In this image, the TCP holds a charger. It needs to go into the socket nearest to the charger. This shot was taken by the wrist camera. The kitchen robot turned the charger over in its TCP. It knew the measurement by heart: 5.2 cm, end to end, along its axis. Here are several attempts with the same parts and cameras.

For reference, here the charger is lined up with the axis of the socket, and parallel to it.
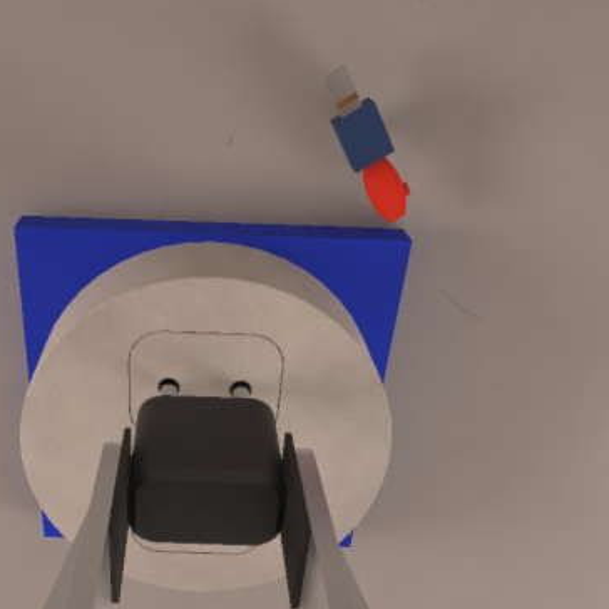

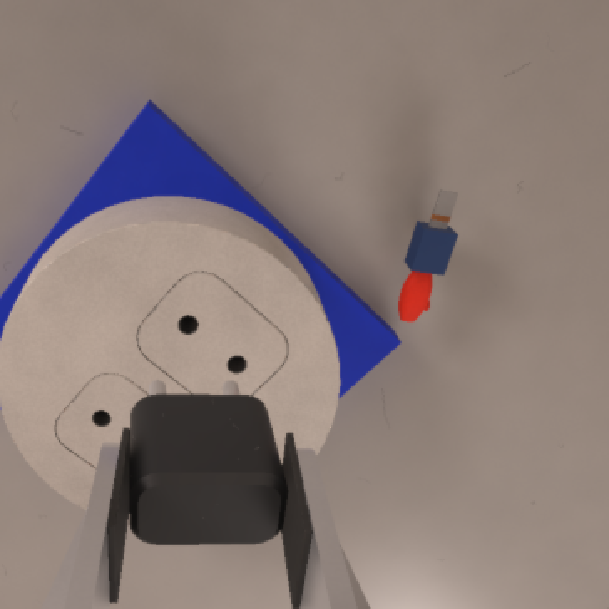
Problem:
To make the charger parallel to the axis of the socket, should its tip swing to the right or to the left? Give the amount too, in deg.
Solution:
Right, 3°

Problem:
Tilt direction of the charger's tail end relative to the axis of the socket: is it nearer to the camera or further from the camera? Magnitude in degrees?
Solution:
Further, 3°

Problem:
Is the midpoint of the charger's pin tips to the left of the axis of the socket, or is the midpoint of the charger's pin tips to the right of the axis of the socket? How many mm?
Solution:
Left, 6 mm

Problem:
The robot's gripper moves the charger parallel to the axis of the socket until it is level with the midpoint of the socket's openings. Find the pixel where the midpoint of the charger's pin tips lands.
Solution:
(193, 345)

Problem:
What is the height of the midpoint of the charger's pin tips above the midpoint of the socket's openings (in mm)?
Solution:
26 mm

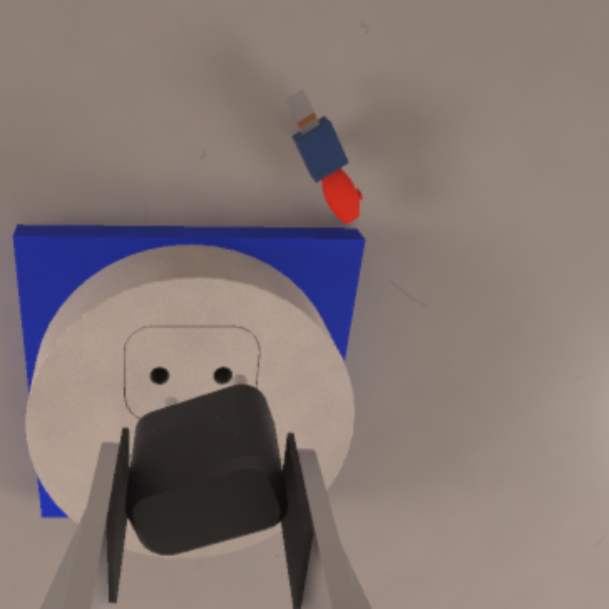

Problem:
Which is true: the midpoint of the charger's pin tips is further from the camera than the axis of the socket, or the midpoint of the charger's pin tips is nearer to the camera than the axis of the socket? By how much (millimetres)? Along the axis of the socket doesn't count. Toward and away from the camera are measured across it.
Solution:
Nearer, 9 mm

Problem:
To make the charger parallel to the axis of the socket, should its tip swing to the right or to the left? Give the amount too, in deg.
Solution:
Left, 4°

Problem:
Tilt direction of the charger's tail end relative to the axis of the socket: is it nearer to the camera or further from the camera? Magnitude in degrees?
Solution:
Nearer, 2°

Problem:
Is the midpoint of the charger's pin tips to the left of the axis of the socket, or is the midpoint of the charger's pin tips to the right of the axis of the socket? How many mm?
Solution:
Right, 3 mm

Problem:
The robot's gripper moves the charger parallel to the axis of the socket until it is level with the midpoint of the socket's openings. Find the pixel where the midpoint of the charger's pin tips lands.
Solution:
(196, 347)

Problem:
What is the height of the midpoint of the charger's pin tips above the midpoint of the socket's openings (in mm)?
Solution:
27 mm
